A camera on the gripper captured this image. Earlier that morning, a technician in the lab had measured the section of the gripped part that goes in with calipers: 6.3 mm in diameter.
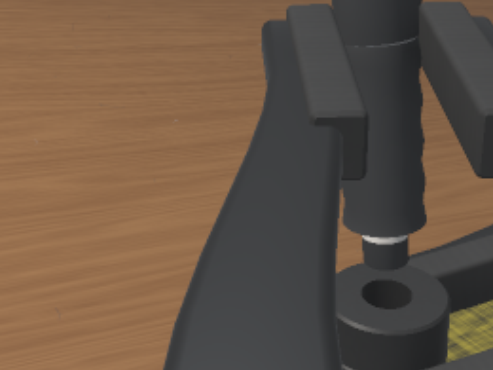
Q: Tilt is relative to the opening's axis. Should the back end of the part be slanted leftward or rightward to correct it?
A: It should be slanted rightward.

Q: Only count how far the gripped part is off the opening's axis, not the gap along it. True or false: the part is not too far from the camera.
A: False

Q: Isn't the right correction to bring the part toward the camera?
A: Yes

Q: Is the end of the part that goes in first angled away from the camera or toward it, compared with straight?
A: toward
